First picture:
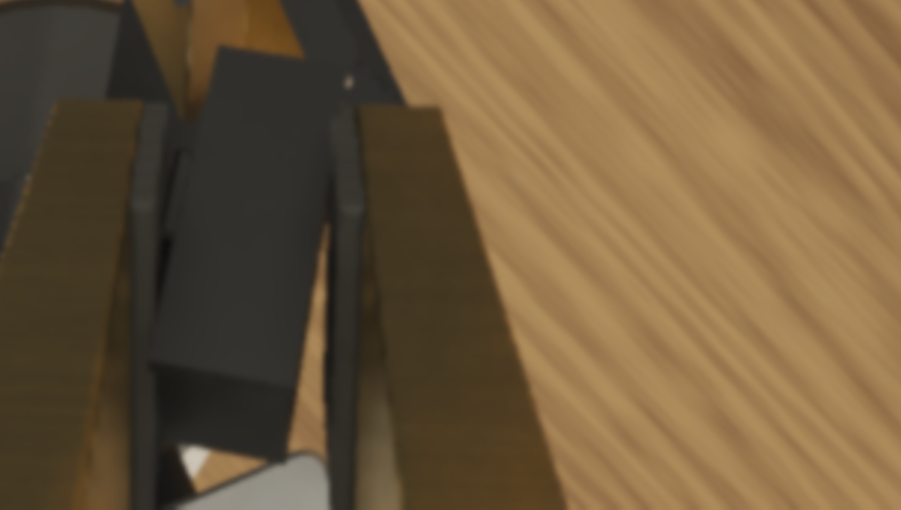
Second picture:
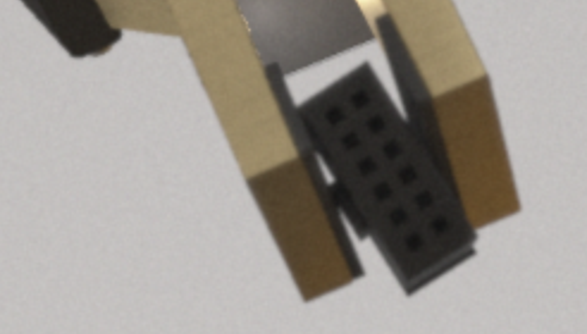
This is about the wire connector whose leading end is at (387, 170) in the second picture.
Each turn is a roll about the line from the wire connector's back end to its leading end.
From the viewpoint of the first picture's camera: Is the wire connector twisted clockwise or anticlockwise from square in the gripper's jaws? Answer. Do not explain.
Clockwise

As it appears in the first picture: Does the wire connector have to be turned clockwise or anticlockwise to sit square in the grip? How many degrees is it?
Anticlockwise, 9 degrees
